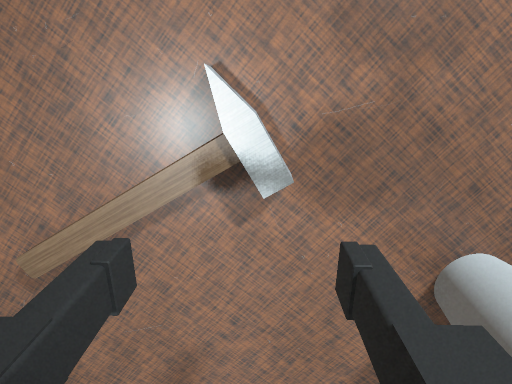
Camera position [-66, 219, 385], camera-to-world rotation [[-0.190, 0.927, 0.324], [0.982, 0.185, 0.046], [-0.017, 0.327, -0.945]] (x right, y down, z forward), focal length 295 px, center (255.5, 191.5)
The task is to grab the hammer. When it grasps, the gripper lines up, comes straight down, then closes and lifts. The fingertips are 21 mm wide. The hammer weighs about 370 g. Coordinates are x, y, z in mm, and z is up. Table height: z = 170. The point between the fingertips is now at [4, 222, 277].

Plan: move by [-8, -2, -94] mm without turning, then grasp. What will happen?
A finger hits the hammer on the way in.
